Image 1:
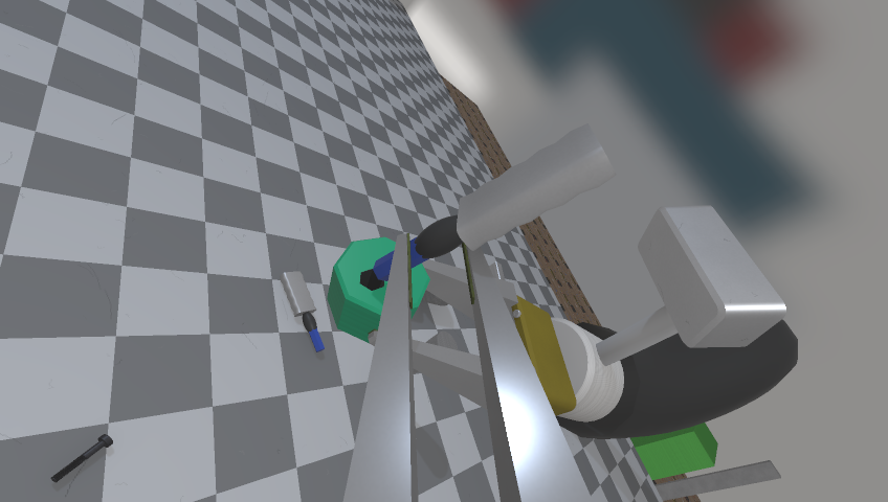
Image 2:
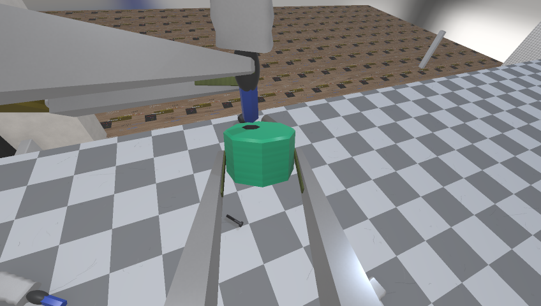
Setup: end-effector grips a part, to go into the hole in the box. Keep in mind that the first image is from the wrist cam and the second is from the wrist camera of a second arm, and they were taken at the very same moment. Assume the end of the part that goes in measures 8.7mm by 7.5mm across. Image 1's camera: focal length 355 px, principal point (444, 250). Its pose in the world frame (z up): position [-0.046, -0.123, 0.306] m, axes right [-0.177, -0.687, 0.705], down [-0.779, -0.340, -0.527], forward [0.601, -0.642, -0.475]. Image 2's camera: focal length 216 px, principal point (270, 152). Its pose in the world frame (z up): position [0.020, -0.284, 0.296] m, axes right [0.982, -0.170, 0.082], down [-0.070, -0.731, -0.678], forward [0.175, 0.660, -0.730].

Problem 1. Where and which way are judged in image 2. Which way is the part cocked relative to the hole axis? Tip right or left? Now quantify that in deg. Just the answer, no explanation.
right, 2°

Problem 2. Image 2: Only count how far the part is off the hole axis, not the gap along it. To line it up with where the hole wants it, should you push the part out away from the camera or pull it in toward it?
Push out

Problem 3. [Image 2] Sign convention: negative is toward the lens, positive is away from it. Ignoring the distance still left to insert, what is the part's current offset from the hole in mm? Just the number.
-2

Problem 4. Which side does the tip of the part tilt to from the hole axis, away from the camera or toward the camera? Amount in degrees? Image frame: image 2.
away, 32°

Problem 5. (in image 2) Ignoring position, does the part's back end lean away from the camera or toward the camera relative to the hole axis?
toward

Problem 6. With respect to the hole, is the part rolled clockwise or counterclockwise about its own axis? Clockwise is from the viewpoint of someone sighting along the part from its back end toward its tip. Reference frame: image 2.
clockwise

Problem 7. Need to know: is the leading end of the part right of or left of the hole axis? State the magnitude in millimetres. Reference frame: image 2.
0 mm
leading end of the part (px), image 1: (380, 271)
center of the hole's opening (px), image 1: (372, 279)
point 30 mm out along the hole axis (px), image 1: (390, 225)
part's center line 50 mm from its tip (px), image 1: (497, 206)
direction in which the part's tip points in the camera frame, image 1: [-0.78, 0.42, 0.45]
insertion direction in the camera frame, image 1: [-0.34, 0.62, 0.71]
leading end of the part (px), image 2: (250, 117)
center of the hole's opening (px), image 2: (251, 127)
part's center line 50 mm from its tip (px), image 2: (242, 11)
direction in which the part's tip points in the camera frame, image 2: [-0.02, 0.59, 0.81]
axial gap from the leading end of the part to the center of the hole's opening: 6 mm
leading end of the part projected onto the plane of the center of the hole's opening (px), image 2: (250, 128)
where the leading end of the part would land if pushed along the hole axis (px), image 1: (377, 280)

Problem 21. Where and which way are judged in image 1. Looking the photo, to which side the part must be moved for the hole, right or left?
Left

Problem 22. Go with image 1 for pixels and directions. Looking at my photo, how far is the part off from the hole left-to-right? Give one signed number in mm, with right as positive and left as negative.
+2 mm
